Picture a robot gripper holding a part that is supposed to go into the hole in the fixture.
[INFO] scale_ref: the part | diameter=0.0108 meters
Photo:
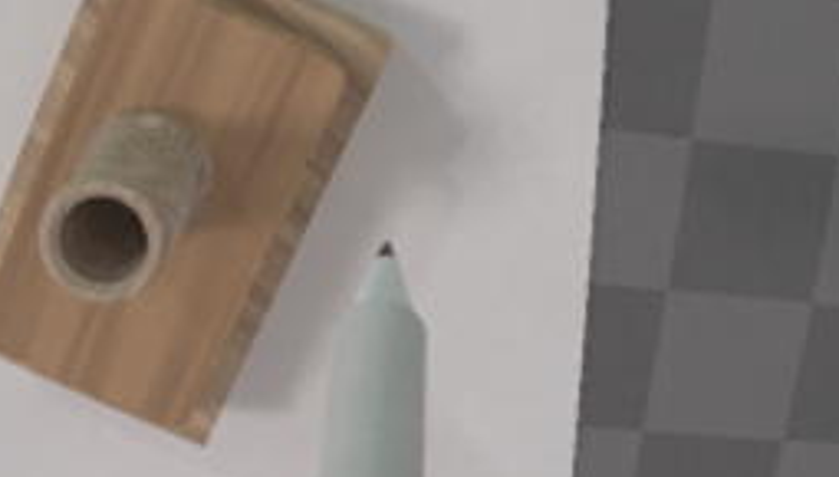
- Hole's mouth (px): [101, 242]
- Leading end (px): [387, 245]
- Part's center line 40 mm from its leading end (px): [372, 439]
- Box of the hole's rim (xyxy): [56, 197, 147, 286]
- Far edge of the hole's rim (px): [90, 284]
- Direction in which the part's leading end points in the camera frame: [0.00, -0.49, 0.87]
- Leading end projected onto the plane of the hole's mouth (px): [387, 245]
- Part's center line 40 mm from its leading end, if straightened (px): [393, 364]
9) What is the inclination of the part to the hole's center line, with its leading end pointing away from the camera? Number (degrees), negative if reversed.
-12.7
